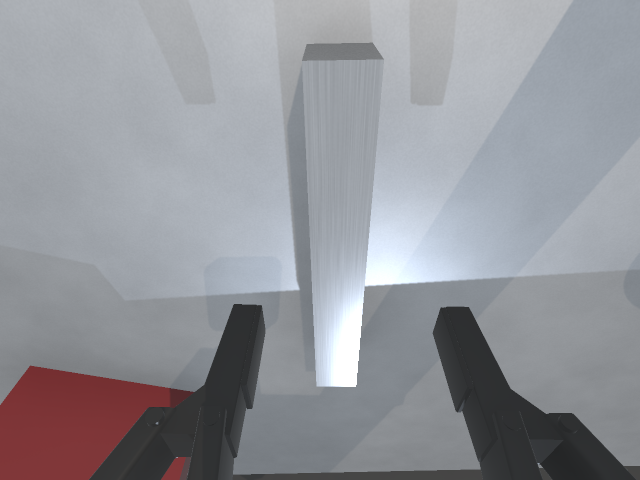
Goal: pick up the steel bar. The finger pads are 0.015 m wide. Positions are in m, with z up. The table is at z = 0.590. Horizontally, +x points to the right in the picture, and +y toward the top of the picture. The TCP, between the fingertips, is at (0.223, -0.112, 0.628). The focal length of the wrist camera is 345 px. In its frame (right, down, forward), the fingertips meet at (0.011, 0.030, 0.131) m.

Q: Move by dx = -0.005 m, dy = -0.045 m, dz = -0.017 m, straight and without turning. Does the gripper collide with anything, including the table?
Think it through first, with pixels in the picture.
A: Path of the gripper's tip: (349, 318) to (332, 351)
Height above the table: 0.038 m to 0.022 m
Nothing is in the way.
Answer: No

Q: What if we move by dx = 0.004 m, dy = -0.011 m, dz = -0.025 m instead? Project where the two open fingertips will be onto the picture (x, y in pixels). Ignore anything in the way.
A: (283, 290) and (427, 292)

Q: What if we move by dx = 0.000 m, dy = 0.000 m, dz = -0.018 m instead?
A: (270, 284) and (425, 286)

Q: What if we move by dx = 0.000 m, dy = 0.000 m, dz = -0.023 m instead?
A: (272, 276) and (423, 278)

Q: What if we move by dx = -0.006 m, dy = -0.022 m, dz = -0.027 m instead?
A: (263, 304) and (399, 305)
